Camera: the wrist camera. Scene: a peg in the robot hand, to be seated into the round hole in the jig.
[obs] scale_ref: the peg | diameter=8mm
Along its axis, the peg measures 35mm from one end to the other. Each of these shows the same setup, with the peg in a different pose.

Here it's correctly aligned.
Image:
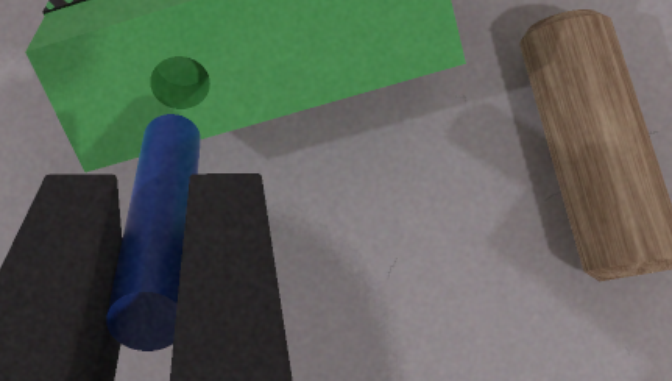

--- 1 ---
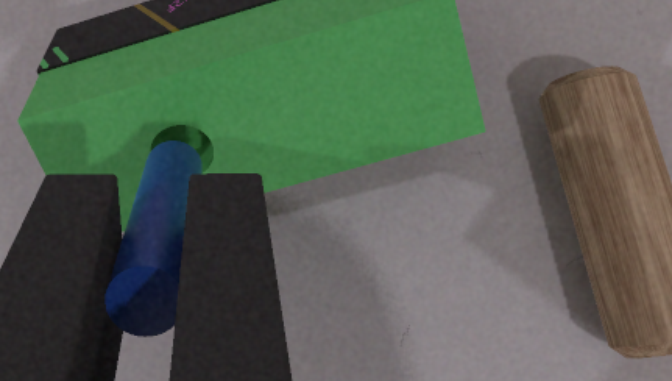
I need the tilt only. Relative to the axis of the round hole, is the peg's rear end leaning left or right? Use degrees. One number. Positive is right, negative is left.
-2
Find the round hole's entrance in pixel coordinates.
(182, 152)
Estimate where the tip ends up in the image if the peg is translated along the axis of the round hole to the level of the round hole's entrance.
(176, 145)

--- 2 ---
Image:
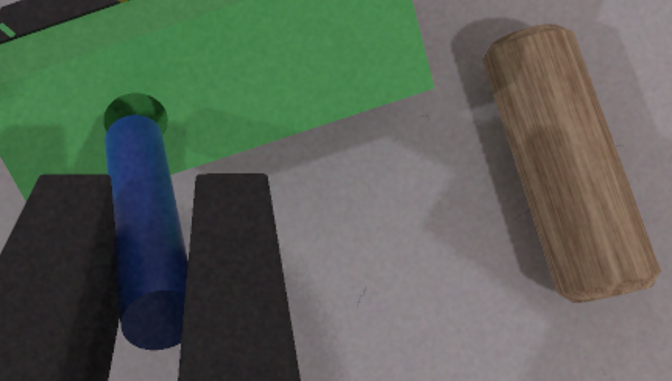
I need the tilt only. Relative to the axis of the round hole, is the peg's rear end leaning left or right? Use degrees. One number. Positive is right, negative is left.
6
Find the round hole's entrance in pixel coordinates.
(135, 121)
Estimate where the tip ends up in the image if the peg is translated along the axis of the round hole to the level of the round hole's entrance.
(135, 113)

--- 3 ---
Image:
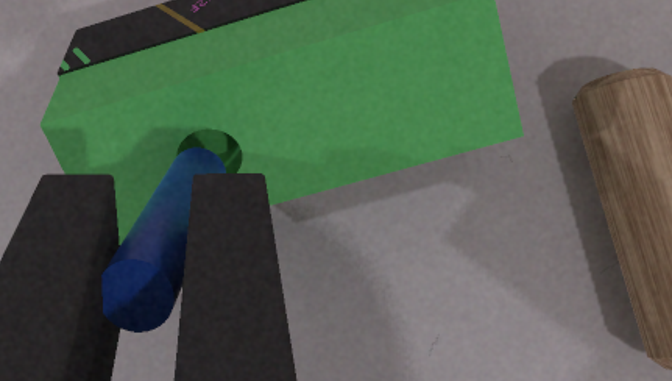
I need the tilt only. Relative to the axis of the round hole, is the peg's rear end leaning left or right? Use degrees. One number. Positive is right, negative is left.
-9
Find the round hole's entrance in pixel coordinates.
(209, 157)
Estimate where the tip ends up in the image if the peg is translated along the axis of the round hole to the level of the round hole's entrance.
(199, 164)

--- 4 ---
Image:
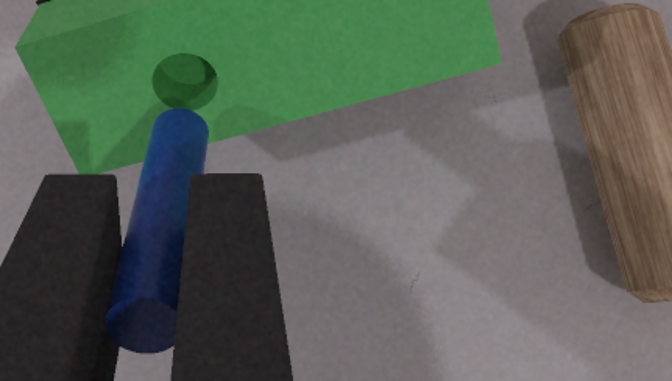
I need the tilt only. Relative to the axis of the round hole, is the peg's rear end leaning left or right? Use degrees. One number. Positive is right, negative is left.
-1
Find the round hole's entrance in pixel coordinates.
(185, 82)
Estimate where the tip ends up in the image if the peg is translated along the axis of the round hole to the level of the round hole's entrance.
(183, 110)

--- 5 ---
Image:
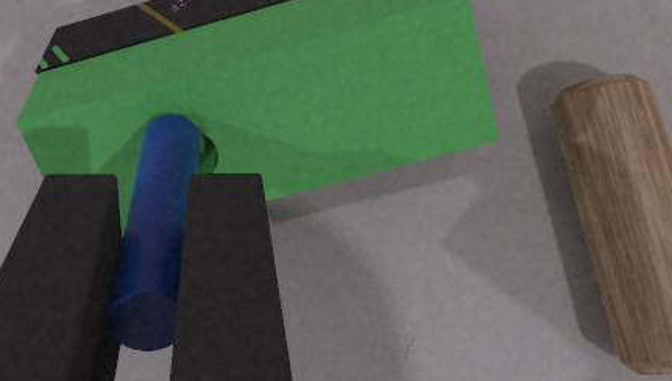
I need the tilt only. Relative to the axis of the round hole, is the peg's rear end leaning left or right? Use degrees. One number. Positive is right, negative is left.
0
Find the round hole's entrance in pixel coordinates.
(185, 157)
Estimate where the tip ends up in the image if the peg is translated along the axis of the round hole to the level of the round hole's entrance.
(173, 132)
